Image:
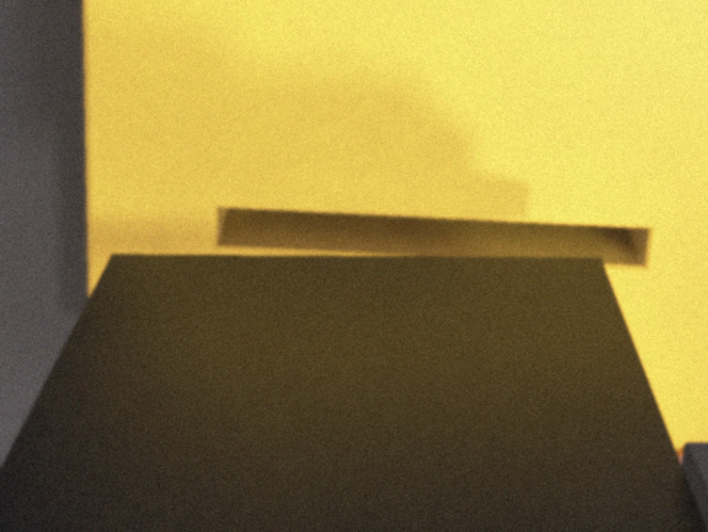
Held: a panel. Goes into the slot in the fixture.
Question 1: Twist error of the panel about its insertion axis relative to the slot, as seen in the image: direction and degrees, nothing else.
counterclockwise 2.9°
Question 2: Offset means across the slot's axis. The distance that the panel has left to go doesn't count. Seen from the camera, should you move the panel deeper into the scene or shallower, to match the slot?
Deeper
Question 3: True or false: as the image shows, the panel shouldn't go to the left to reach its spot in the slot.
True
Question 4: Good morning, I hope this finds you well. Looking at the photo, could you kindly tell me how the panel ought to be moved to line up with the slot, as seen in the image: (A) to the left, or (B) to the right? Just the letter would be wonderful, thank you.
B
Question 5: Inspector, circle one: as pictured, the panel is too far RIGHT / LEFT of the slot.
Left
